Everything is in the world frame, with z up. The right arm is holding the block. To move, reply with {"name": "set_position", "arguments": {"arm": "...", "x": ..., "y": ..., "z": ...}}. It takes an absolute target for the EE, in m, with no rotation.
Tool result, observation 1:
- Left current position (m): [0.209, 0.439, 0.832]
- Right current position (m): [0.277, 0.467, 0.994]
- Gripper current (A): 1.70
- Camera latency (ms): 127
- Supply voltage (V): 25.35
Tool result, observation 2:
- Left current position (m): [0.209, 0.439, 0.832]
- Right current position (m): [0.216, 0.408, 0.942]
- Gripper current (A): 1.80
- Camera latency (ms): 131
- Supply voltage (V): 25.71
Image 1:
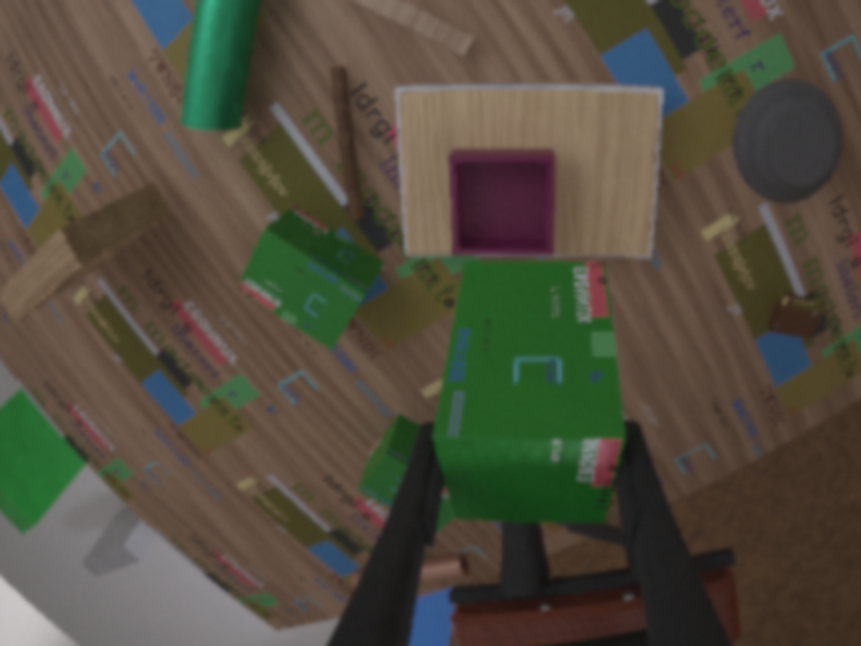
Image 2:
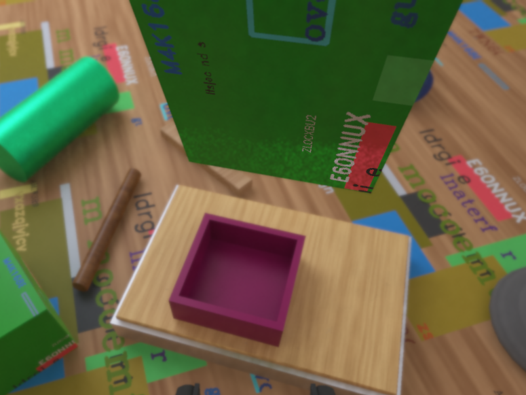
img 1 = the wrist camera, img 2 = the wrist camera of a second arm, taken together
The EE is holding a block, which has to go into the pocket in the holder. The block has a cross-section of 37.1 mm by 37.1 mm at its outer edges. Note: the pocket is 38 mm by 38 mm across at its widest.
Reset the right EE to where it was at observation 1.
{"name": "set_position", "arguments": {"arm": "right", "x": 0.277, "y": 0.467, "z": 0.994}}
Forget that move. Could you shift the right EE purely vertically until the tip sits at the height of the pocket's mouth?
{"name": "set_position", "arguments": {"arm": "right", "x": 0.216, "y": 0.408, "z": 0.859}}
